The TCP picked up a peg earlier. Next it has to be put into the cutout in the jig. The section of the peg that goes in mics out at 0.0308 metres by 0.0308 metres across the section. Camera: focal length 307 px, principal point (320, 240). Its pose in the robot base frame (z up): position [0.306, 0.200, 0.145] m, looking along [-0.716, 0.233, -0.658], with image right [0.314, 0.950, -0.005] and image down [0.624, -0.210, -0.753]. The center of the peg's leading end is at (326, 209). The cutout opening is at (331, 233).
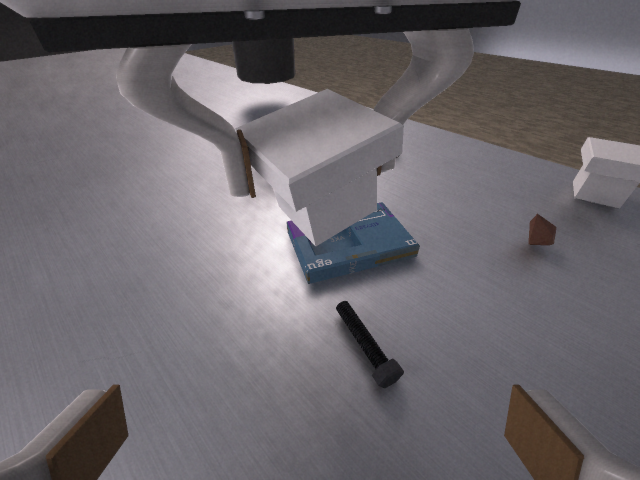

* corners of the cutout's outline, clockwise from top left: (302, 224), (344, 216), (362, 243), (315, 254)
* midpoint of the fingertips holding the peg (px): (313, 177)
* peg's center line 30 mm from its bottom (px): (315, 149)
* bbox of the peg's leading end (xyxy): [282, 180, 374, 245]
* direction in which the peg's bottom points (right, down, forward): [0.15, 0.66, 0.74]
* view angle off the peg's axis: 48°
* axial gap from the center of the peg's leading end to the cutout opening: 55.4 mm
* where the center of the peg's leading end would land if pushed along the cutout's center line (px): (325, 291)

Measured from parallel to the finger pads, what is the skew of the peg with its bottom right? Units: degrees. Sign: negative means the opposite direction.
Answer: 10

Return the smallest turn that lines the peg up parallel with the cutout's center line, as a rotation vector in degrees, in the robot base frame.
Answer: [-10, -4, 0]

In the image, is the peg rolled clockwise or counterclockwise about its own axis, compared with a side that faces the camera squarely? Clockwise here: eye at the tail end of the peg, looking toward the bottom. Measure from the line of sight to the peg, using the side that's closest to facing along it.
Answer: counterclockwise

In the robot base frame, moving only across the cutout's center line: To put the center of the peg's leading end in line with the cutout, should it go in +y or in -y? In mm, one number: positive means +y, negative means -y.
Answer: 19.8

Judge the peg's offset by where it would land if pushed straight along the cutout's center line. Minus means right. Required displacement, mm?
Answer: -2.7 mm

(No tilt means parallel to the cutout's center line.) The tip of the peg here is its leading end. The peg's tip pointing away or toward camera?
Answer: away

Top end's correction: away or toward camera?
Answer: away

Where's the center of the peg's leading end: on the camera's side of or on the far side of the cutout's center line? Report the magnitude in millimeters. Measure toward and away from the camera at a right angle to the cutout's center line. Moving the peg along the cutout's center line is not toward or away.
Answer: camera's side, 49.8 mm

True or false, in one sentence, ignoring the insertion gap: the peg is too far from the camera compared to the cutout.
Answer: False, it is not too far from the camera.

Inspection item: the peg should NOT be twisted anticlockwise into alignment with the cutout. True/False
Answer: True

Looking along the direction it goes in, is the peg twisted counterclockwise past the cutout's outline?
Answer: Yes.

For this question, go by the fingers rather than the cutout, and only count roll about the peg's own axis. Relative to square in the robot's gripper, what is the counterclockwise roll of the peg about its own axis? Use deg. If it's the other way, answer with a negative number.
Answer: 15

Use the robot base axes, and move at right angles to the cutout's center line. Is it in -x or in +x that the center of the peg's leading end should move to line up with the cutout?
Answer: -x

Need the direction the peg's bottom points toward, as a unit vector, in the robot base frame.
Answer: [-0.07, 0.17, -0.98]

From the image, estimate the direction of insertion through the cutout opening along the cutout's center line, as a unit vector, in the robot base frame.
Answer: [0.00, 0.00, -1.00]

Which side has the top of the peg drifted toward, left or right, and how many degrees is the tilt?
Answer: Left, 8°
